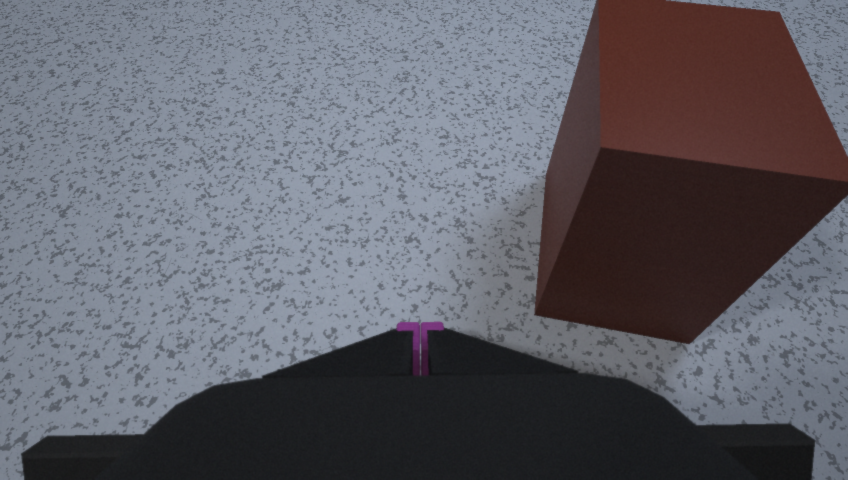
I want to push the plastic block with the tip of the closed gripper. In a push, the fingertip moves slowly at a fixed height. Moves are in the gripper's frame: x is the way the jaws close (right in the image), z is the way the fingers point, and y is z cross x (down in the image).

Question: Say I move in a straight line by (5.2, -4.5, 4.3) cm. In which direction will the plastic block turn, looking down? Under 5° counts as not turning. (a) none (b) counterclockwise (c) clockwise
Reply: c
